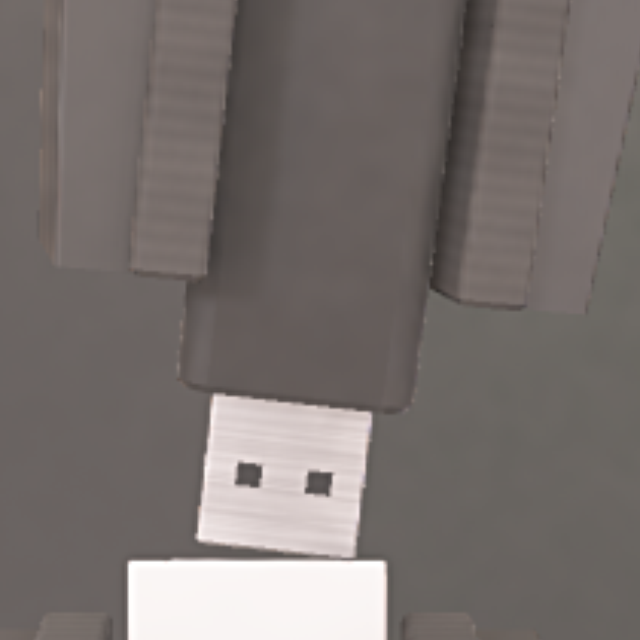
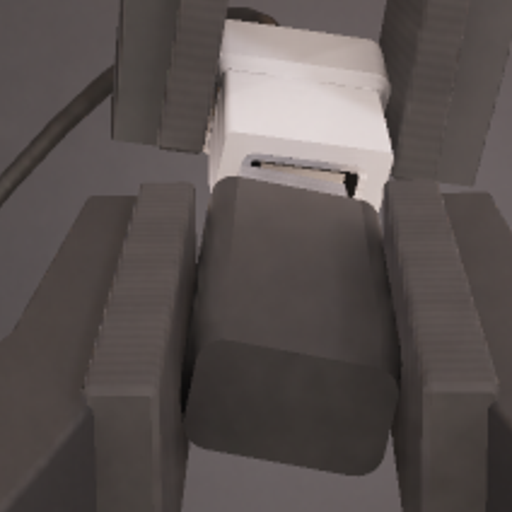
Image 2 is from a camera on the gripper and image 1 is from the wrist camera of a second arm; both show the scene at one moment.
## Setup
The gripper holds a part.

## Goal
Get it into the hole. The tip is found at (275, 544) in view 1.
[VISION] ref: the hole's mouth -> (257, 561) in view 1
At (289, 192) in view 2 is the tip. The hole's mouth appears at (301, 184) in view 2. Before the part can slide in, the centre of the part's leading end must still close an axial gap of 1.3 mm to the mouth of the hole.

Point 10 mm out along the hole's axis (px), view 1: (257, 430)
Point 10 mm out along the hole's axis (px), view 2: (308, 239)

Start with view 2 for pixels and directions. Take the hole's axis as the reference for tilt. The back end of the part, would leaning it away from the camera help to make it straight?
Yes

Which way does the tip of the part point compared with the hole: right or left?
Right

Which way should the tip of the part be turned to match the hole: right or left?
Left
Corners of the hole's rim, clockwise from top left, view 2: (251, 159), (360, 173), (350, 209), (242, 195)
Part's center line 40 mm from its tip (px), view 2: (290, 357)
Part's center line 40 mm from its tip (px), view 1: (339, 15)
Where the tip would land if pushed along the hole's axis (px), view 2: (288, 185)

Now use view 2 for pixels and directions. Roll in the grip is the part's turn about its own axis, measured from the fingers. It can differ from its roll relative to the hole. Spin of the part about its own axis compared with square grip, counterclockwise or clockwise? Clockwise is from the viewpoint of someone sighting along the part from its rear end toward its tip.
Clockwise
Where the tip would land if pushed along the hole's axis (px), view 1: (275, 561)
